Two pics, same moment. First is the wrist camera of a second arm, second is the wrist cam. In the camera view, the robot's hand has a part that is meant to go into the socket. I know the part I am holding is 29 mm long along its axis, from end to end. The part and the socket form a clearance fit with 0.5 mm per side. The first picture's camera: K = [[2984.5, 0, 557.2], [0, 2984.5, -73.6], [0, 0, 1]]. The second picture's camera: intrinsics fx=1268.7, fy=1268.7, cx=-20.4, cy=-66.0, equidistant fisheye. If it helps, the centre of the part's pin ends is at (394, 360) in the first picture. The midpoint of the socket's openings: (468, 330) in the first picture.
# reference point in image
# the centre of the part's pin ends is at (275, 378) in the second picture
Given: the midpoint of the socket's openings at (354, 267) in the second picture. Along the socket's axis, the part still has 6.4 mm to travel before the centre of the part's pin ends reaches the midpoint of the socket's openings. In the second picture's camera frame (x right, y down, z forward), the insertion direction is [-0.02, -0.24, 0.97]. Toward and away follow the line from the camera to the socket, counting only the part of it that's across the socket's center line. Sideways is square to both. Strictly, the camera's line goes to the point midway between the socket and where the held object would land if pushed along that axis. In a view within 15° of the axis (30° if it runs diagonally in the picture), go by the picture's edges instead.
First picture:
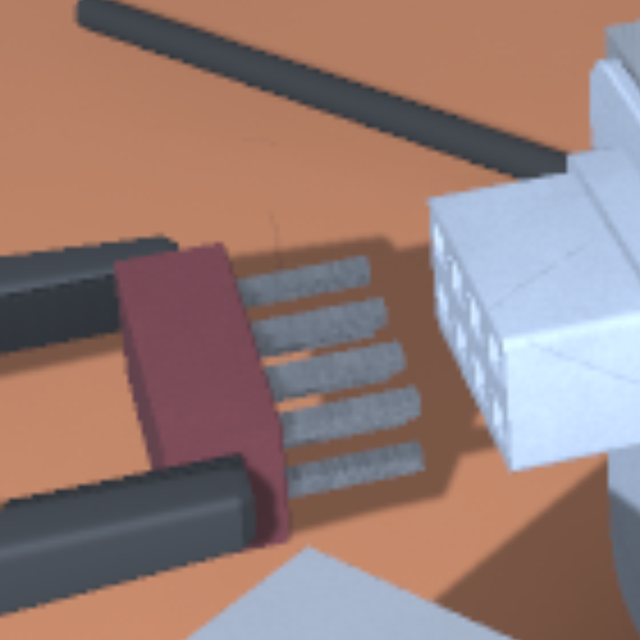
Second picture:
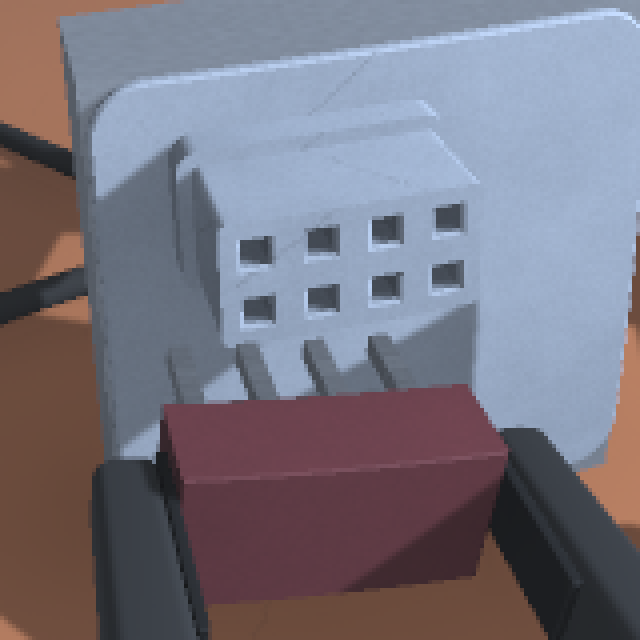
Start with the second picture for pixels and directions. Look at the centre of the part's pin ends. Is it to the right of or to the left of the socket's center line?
left
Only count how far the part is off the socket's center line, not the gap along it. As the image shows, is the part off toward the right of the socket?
No
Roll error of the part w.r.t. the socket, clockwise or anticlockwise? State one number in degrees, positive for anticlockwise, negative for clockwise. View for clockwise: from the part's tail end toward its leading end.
-8
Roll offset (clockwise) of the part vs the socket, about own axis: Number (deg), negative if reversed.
8
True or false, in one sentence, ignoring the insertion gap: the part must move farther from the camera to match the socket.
False, it must not move farther from the camera.
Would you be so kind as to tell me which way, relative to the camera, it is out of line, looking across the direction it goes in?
Away from the camera
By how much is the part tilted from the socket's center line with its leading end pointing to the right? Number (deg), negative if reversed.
0
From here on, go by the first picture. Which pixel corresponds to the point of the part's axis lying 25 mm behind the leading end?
(178, 403)
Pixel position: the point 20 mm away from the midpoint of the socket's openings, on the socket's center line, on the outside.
(290, 366)
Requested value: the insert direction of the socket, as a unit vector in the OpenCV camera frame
[0.96, -0.16, 0.23]
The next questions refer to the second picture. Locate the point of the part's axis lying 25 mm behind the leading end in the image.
(330, 511)
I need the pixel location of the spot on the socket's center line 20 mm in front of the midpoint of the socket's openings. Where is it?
(407, 356)
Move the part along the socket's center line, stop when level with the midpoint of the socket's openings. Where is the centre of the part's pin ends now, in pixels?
(263, 349)
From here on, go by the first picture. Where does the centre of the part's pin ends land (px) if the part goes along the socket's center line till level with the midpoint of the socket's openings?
(448, 349)
